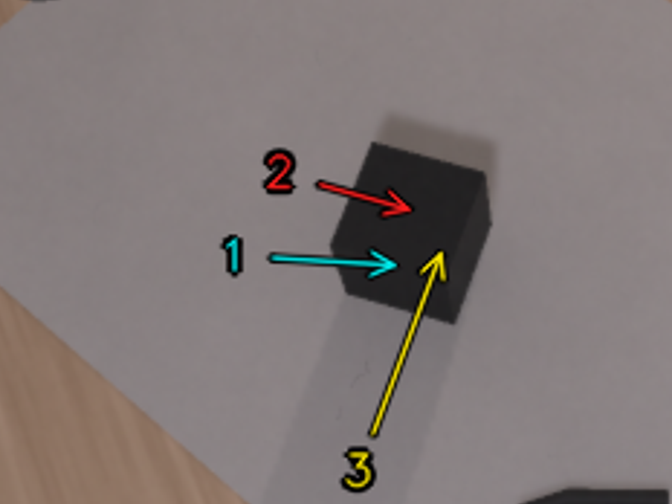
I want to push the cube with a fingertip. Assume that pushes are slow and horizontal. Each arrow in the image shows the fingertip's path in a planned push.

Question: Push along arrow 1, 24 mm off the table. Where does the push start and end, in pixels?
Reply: From (272, 257) to (394, 265)

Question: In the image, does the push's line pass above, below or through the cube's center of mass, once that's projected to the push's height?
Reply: Below it

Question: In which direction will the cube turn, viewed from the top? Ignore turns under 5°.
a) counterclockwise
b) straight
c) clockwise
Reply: a
